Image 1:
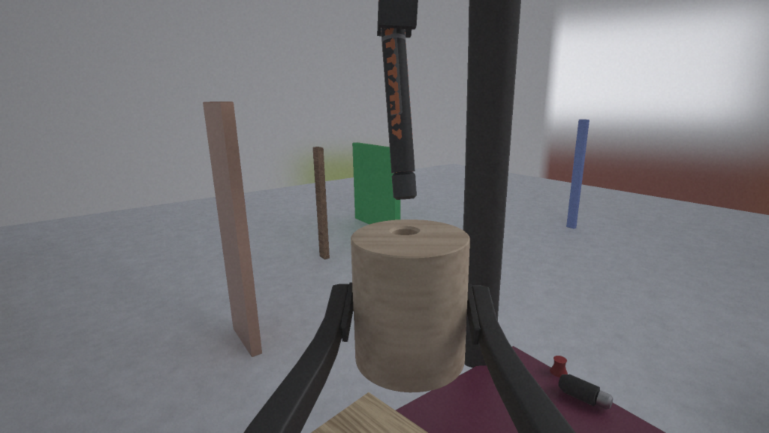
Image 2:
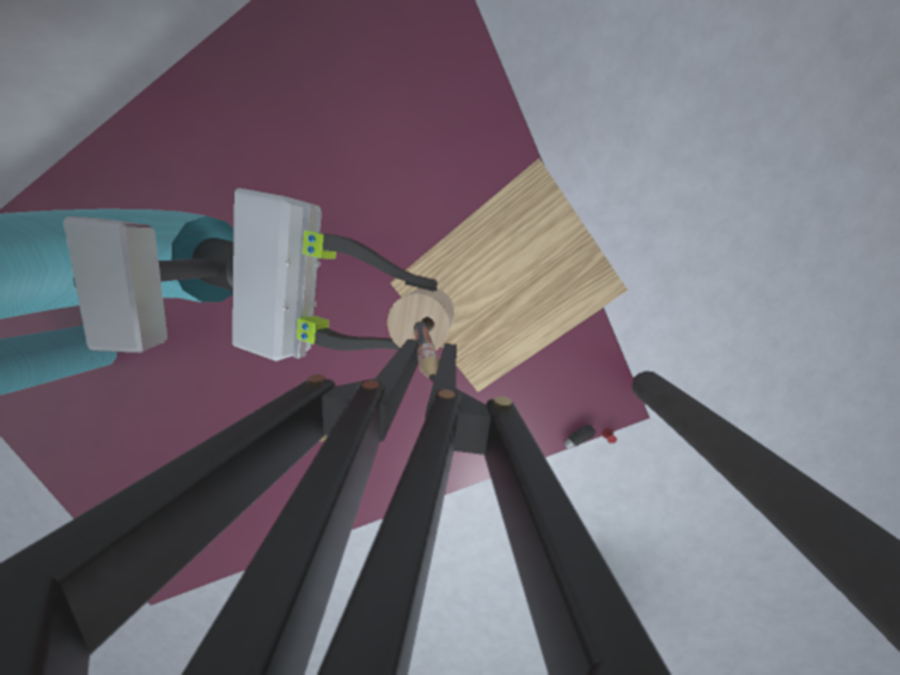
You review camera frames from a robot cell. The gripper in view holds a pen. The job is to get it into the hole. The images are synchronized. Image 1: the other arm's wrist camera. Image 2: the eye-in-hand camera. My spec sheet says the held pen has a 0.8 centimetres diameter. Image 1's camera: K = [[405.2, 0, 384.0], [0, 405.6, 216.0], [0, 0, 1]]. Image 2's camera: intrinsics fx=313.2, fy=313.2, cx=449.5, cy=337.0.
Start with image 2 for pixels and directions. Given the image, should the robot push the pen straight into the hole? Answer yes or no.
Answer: No. Swing the pen's back end 12° left, pivoting on its leading end. Move the pen 2.4 mm right. Then push it straight in.
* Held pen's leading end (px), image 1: (405, 199)
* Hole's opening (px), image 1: (404, 230)
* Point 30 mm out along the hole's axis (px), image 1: (404, 144)
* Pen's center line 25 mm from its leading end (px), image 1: (399, 124)
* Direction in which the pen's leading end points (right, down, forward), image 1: [0.08, 1.00, 0.06]
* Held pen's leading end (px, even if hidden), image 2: (420, 327)
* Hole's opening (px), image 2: (427, 323)
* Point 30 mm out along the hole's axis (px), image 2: (418, 335)
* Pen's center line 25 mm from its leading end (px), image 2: (422, 336)
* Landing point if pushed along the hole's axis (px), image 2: (423, 323)
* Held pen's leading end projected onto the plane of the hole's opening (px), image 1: (405, 232)
